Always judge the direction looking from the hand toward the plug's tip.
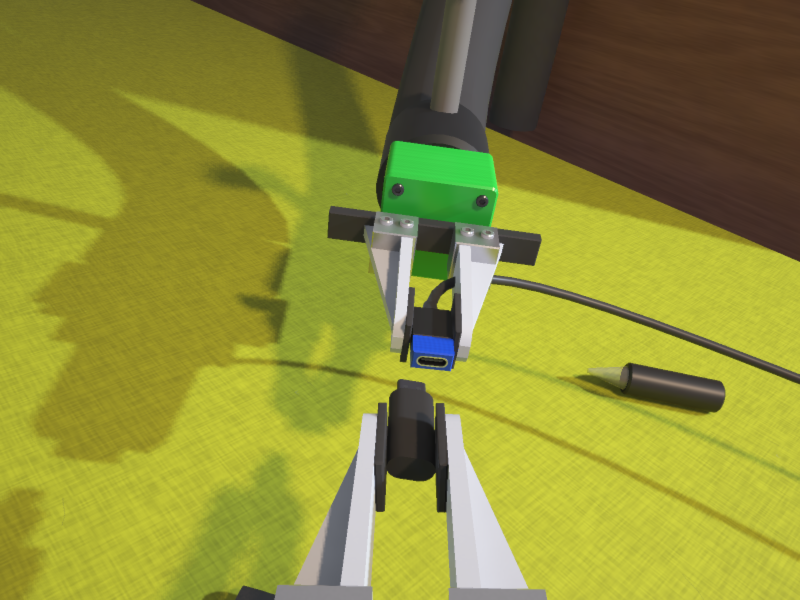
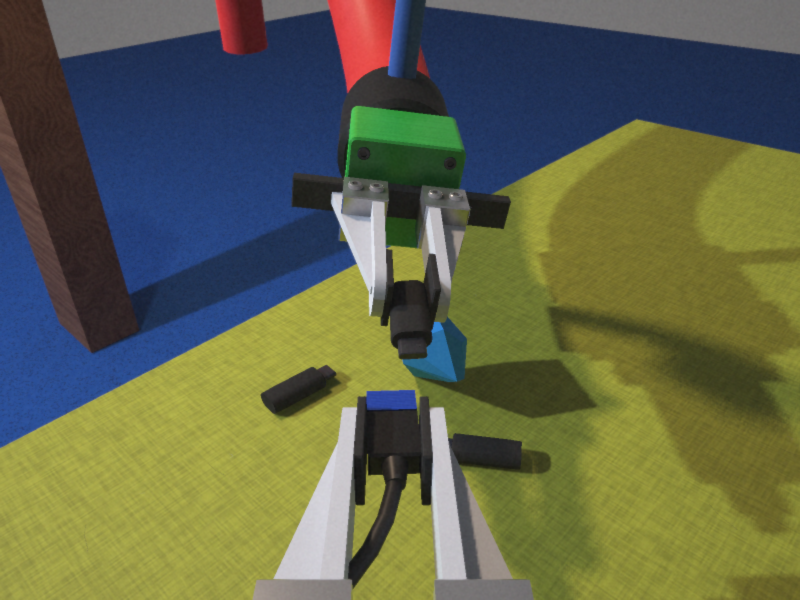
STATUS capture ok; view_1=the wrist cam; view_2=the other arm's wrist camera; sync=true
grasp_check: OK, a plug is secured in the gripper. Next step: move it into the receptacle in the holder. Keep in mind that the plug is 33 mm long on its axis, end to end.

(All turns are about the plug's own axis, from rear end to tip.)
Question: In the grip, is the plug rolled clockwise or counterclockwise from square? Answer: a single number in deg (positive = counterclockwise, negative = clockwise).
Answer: -11
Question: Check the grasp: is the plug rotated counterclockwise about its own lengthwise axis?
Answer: no
